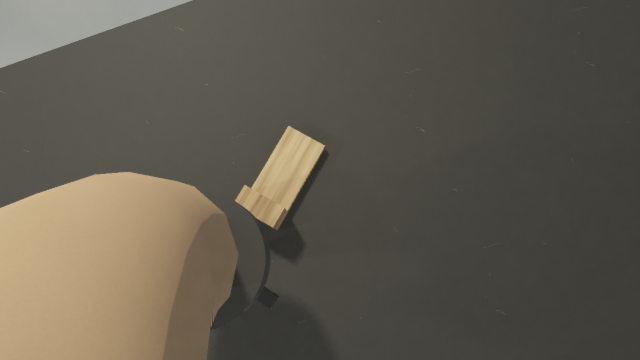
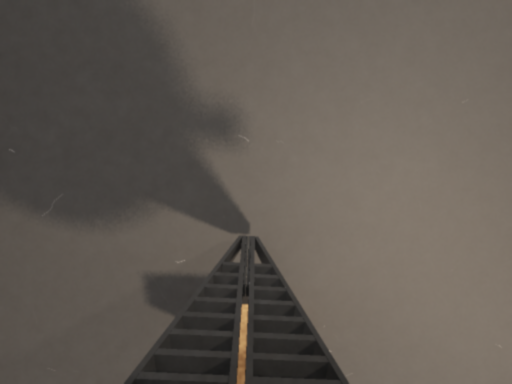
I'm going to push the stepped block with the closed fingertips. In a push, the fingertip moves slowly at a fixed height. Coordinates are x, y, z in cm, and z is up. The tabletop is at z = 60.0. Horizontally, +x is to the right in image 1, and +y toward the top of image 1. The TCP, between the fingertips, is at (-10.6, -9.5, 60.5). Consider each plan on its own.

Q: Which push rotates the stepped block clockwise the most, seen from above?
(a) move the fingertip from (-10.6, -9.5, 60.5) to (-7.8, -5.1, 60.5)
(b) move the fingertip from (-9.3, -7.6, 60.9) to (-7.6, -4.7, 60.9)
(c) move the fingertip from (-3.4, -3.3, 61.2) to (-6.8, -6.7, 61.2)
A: (c)

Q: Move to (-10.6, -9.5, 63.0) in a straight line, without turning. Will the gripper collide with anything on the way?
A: No

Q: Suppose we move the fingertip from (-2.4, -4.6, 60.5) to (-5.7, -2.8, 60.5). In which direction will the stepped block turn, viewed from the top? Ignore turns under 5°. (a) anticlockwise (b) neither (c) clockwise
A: a
